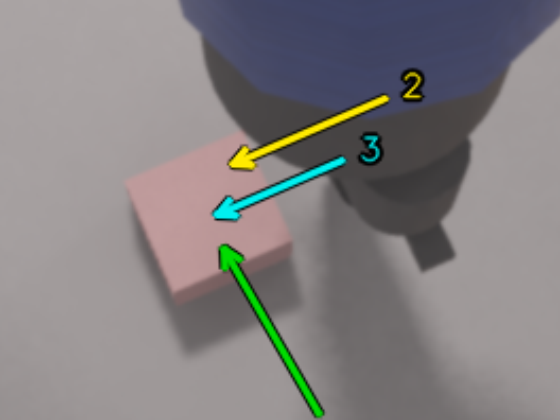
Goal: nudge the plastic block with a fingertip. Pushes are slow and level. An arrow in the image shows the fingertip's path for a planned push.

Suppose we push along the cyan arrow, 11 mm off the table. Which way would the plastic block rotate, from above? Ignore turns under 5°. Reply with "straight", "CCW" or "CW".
straight
